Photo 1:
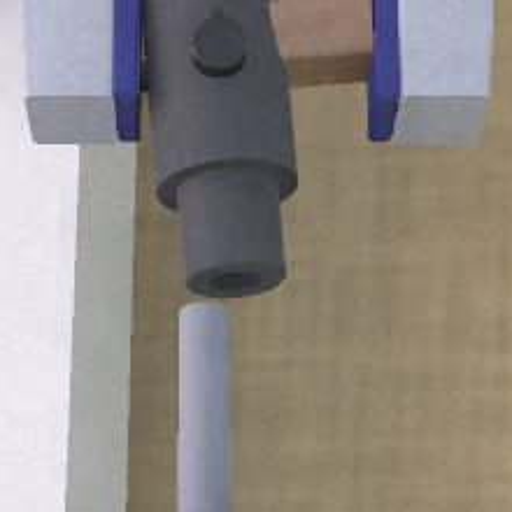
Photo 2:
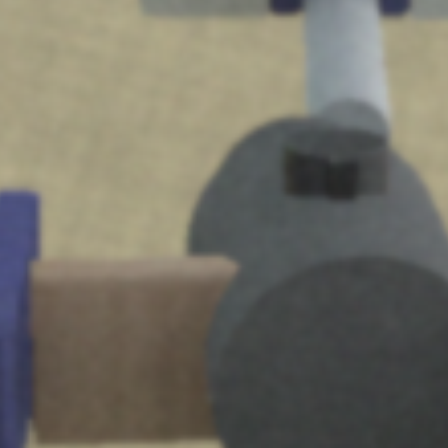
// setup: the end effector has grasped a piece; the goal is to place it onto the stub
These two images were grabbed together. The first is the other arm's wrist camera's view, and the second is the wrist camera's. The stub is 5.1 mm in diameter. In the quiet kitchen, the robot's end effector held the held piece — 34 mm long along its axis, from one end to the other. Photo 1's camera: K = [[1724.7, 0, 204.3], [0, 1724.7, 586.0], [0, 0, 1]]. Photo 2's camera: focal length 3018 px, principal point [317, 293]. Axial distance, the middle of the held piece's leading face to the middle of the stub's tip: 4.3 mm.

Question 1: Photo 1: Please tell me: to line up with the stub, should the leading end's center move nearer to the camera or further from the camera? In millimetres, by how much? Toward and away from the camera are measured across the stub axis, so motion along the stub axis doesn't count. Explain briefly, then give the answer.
Photo 1: leading end at [235, 281], stub at [204, 312]
Photo 2: leading end at [298, 198], stub at [349, 138]
Let g be the gap along the axis, d the offset away from photo 1's camera, and s the offset to the right in photo 1
s ≈ 3.1 mm
In photo 1 it looks 3.1 mm out along the axis: 0.92 g - 0.39 d = 3.1
In photo 2 it looks 3.4 mm out along the axis: 0.34 g + 0.94 d - 0.09 s = 3.4
Solving: g = 4.4 mm, d = 2.3 mm
=> 2.3 mm nearer
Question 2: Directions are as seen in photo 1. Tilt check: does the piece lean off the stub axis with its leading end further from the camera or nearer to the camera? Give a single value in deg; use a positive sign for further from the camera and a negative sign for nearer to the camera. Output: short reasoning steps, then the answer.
Leading end at [235, 281]
20 mm back along its center line: [219, 97]
If it were straight, that would be at [234, 103]
The difference has a component of 7.3 px nearer to the camera
At about 5.0 px/mm, that's 7.3 / 5.0 = 1.5 mm
Its tail end leans asin(1.5 / 20) = 4° that way, so its leading end points further from the camera
=> 4
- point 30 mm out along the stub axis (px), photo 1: [204, 43]
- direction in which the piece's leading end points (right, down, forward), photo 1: [0.08, 0.98, -0.17]
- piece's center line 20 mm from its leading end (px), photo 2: [331, 305]
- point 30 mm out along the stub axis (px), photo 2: [363, 334]
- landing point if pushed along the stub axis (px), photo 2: [297, 172]
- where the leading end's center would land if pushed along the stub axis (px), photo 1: [235, 321]
